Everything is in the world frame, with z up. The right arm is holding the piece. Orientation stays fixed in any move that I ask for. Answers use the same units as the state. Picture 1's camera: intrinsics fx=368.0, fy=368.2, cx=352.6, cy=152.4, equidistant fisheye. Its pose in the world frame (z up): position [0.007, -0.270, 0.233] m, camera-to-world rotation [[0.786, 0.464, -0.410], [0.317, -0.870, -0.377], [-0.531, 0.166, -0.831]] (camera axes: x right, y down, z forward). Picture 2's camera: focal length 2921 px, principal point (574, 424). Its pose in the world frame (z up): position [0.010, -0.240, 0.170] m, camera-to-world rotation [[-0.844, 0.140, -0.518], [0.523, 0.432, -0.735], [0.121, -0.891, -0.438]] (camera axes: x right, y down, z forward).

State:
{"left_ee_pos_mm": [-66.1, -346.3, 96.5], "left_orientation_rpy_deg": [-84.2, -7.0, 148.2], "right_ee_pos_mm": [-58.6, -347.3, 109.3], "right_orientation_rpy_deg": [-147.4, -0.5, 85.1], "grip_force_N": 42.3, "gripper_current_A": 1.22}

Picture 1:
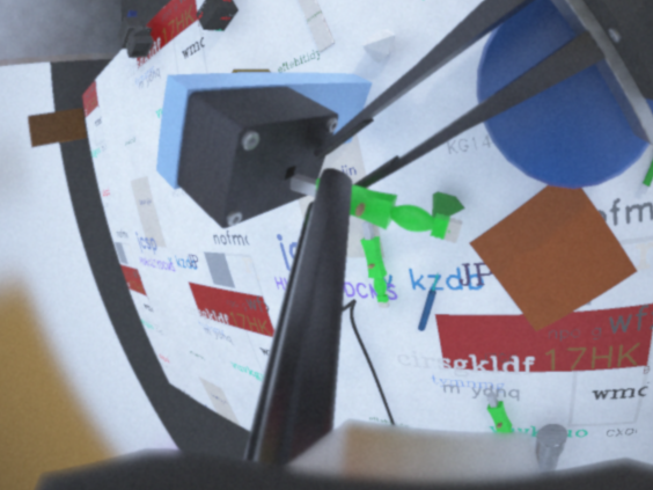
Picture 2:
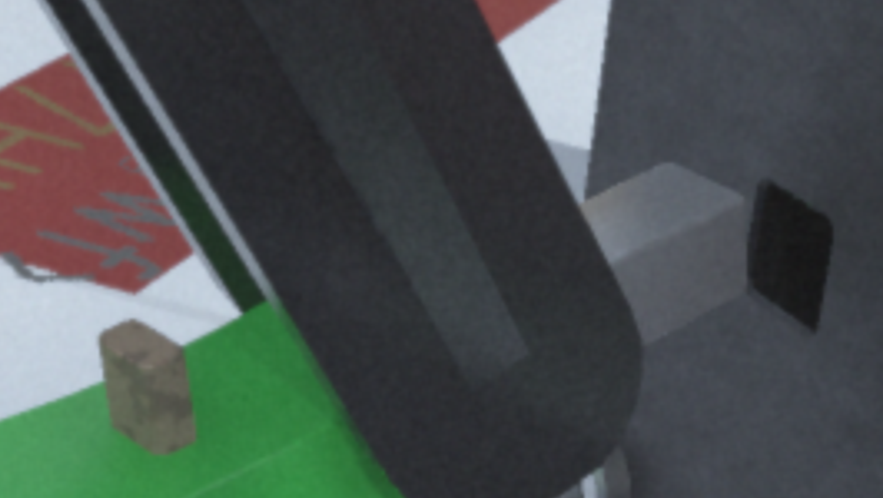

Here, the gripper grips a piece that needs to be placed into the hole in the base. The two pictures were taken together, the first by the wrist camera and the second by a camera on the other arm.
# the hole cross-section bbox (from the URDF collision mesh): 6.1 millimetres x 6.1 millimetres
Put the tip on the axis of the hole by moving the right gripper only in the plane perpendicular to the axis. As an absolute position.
[-58.6, -345.3, 108.0]

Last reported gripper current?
1.22 A
